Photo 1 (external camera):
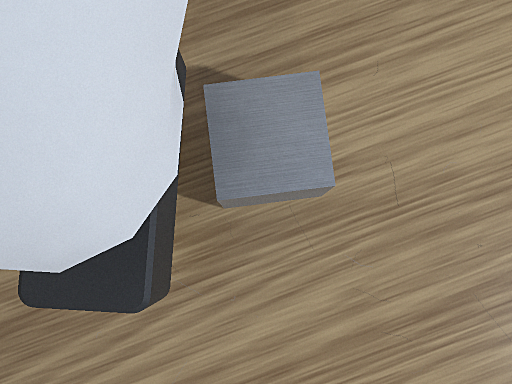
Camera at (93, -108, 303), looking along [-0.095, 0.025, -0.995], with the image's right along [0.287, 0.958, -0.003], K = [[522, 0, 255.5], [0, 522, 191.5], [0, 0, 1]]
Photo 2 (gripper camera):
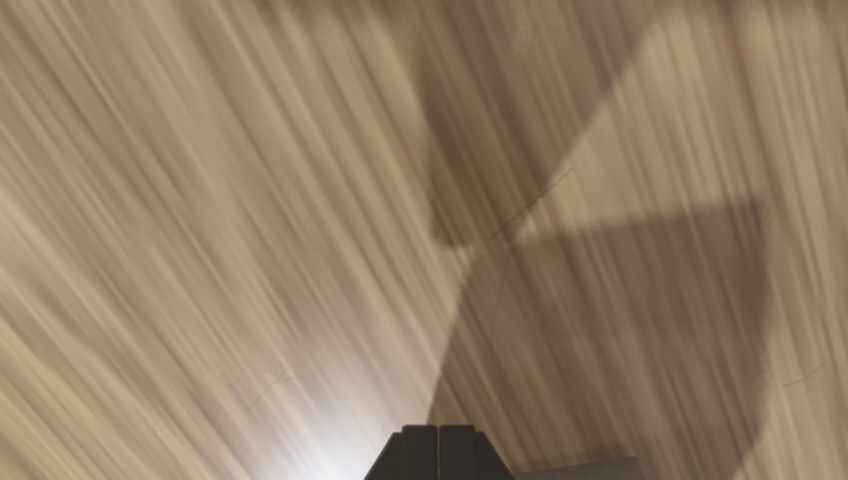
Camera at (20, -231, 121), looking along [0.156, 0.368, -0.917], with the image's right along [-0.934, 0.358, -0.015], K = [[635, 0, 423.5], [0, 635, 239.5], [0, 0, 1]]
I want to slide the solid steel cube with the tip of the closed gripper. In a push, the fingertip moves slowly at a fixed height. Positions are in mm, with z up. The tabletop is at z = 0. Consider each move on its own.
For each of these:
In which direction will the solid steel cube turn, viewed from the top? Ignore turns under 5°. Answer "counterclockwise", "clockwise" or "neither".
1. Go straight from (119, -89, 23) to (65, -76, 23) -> counterclockwise
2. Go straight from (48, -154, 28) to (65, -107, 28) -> counterclockwise
